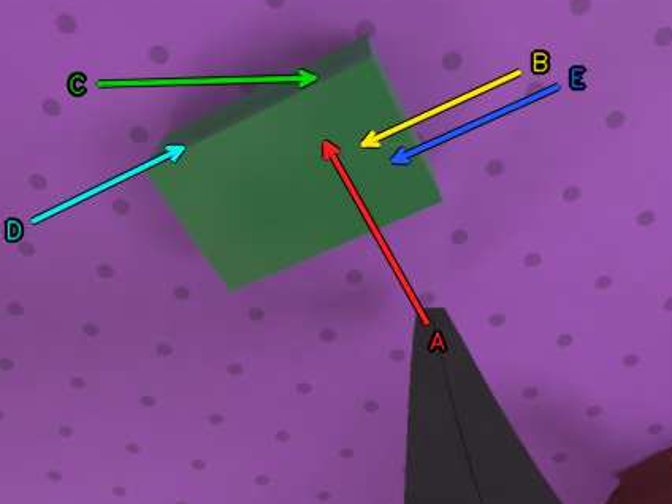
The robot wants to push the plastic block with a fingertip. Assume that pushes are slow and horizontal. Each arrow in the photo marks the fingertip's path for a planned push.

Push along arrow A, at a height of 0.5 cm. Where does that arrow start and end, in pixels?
From (426, 322) to (325, 143)

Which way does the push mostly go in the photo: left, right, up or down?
up

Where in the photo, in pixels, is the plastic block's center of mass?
(297, 166)

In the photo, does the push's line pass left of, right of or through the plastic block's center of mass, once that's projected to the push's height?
Right of it

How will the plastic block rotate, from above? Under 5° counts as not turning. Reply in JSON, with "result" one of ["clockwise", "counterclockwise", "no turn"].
{"result": "counterclockwise"}
